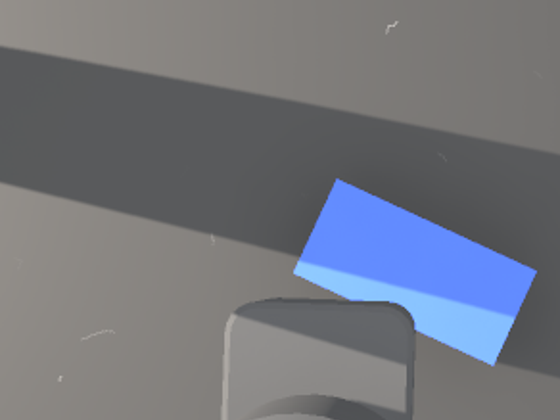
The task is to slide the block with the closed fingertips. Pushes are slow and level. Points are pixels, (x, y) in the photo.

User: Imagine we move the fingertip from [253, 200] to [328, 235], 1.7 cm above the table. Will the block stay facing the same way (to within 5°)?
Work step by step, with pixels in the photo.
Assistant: In the photo, it goes mostly right.
The center of mass is at [415, 272].
The push's line passes through the center of mass.
Pushing right, through the center of mass, slides it with almost no turn.
Answer: Yes.
